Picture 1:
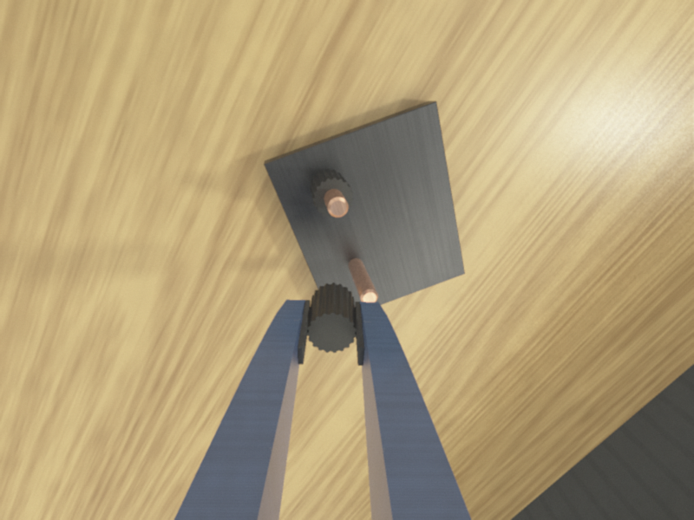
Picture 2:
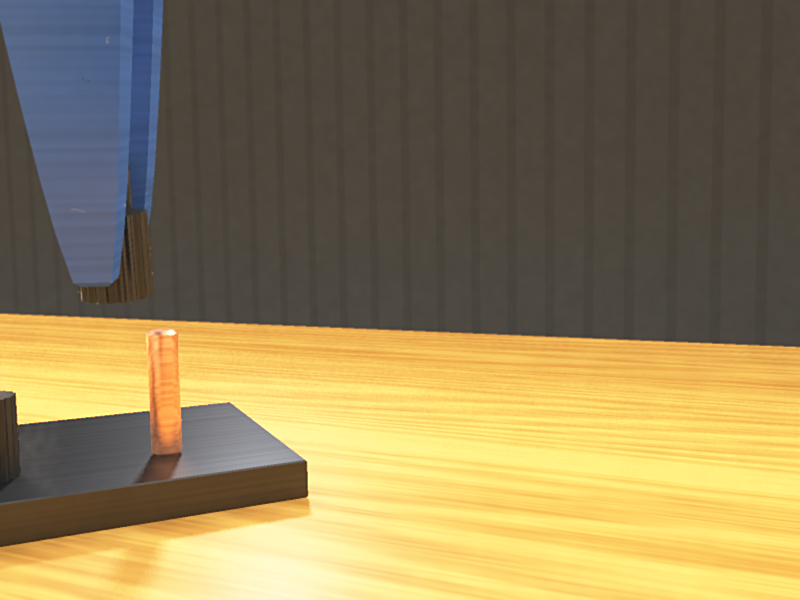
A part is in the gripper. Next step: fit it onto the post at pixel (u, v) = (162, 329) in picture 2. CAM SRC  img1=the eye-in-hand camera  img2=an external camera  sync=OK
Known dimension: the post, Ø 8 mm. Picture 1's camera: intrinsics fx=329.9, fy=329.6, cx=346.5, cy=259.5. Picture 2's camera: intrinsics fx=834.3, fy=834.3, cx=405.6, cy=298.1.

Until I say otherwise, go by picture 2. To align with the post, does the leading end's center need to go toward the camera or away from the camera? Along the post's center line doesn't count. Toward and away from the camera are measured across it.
away
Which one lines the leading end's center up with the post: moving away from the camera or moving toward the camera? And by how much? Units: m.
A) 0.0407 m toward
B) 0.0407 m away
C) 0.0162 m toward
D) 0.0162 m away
D
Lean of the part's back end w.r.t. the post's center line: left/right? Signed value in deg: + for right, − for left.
-2
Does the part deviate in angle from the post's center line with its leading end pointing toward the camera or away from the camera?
away
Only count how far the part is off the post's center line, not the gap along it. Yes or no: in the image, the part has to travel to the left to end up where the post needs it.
No
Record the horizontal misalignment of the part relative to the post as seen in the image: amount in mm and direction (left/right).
10.4 mm left
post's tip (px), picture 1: (369, 298)
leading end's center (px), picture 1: (332, 301)
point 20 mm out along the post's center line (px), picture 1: (381, 326)
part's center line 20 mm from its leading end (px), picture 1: (331, 333)
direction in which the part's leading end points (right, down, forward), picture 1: [-0.02, -0.43, 0.90]
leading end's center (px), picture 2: (117, 295)
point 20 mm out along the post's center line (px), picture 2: (158, 254)
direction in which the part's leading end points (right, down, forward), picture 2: [0.01, 0.97, 0.24]
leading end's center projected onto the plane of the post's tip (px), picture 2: (119, 339)
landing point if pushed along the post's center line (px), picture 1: (329, 287)
